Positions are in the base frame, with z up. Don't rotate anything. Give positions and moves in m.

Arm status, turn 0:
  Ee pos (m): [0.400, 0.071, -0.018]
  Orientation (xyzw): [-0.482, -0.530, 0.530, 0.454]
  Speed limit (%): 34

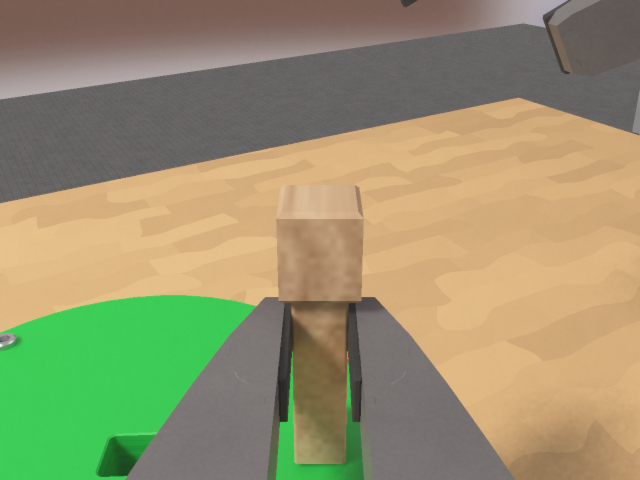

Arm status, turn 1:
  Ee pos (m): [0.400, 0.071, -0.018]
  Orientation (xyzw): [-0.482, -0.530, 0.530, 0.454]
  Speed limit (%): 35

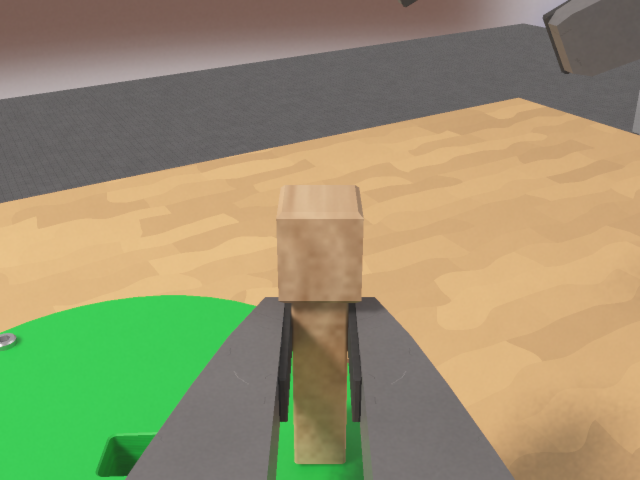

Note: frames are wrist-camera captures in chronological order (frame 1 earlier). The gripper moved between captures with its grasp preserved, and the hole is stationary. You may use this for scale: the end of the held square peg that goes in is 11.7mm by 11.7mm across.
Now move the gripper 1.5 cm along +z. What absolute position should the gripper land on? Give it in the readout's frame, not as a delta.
[0.400, 0.071, -0.003]
